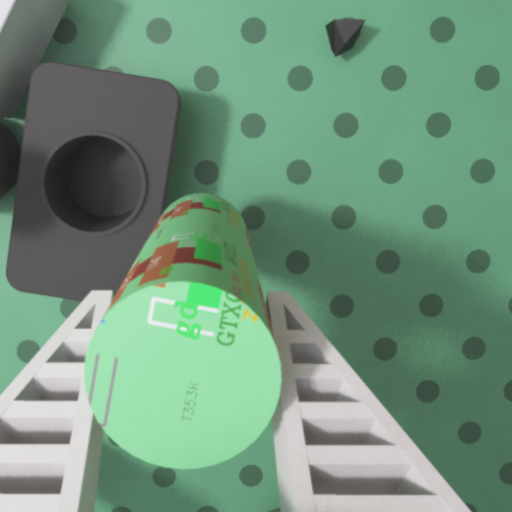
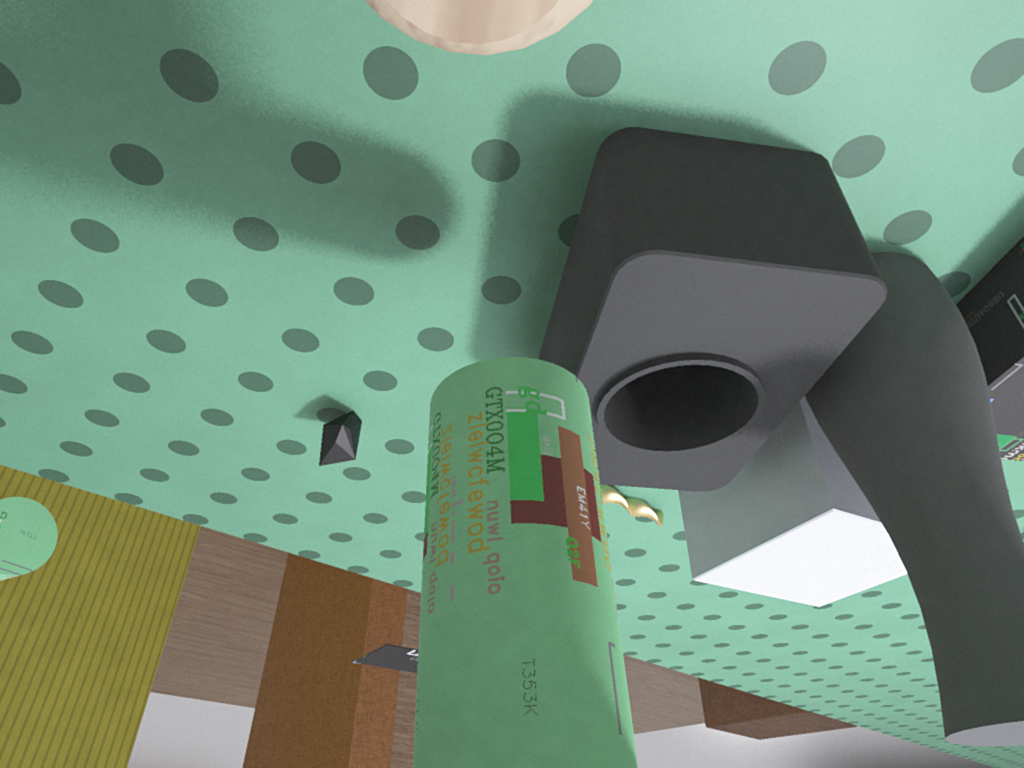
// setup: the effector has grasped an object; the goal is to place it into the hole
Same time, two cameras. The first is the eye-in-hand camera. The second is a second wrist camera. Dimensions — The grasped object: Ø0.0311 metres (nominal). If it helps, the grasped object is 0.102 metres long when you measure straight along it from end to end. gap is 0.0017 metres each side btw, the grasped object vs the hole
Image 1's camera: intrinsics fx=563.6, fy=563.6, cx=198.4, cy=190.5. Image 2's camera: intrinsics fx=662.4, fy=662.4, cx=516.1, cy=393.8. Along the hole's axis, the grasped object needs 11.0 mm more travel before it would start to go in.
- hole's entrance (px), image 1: x=92, y=184
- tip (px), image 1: x=201, y=238
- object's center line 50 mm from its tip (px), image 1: x=195, y=281
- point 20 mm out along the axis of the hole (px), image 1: x=81, y=190
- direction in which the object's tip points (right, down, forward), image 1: [0.03, -0.13, 0.99]
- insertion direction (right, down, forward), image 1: [-0.01, -0.11, 0.99]
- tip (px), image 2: x=509, y=408
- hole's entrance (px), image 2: x=679, y=411
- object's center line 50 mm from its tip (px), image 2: x=521, y=676
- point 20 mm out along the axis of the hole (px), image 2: x=693, y=490
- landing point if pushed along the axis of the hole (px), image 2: x=510, y=364
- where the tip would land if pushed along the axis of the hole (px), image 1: x=201, y=232
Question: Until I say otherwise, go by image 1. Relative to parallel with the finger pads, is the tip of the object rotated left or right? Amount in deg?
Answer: right, 2 degrees
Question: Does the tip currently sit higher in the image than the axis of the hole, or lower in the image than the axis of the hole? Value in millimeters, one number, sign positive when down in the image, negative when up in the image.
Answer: 17
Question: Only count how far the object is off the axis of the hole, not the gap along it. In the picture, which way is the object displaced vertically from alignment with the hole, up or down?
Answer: Down
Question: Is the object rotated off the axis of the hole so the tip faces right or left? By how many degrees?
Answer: right, 2 degrees
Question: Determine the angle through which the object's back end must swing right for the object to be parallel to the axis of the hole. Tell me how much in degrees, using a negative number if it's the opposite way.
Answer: 2
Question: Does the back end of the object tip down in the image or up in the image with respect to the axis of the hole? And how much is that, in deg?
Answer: down, 1 degree
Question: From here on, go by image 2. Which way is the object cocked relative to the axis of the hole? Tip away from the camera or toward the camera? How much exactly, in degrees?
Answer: away, 1 degree
